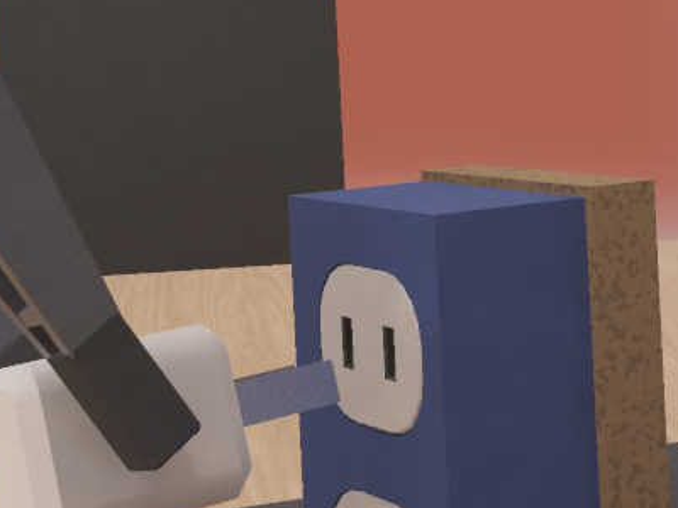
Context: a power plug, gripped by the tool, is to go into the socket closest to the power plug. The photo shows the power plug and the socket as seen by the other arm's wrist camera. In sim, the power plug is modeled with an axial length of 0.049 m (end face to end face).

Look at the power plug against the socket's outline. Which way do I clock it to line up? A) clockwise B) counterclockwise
A
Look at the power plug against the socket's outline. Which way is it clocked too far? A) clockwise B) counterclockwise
B
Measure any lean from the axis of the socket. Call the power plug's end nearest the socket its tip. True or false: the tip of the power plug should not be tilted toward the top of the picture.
True
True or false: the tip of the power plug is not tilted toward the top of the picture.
False
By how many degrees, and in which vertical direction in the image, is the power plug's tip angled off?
5° up
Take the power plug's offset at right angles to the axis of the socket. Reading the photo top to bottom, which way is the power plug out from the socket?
Toward the bottom
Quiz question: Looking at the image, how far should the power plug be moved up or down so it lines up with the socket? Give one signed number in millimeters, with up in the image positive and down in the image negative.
+3.9 mm
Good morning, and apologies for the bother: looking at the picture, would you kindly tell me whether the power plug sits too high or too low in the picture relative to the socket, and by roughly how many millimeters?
Too low, by 3.9 mm
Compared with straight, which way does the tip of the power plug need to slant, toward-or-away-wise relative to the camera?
Away from the camera
